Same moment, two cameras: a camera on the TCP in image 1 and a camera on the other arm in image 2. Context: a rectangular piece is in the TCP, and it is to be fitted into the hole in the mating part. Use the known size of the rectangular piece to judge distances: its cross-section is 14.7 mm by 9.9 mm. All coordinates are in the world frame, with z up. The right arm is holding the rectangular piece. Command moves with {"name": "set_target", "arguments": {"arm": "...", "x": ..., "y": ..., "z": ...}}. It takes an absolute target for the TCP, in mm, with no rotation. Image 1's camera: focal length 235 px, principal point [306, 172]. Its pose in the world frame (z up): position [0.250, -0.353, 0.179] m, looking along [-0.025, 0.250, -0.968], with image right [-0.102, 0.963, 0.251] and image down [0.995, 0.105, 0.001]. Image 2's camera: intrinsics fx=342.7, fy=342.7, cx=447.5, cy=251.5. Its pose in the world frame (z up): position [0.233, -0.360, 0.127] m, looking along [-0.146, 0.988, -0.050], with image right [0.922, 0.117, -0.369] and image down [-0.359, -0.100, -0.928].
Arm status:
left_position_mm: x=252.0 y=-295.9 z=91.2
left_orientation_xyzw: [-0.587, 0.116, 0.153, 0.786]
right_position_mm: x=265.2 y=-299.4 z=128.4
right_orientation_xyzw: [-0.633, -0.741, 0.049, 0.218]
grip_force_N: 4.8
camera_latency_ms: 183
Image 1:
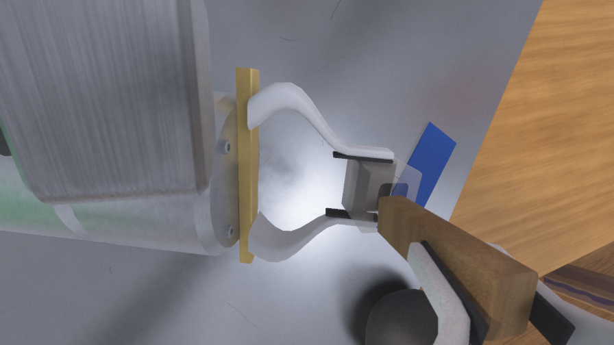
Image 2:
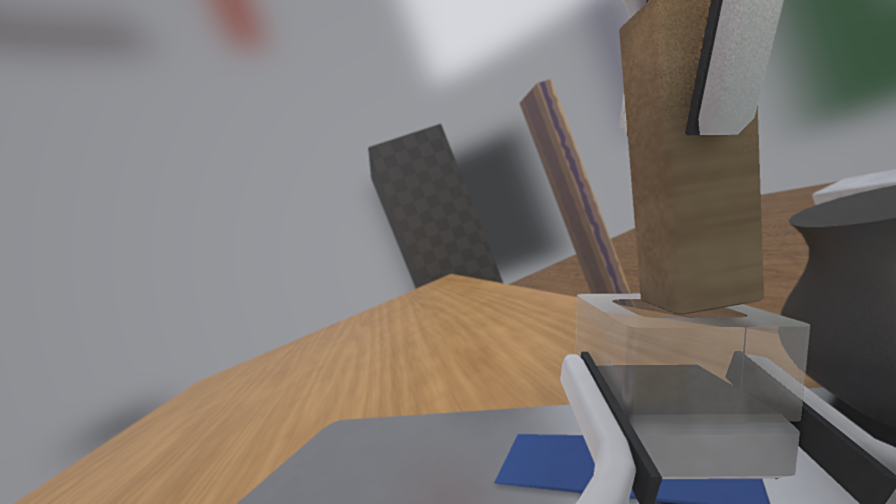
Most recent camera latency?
183 ms
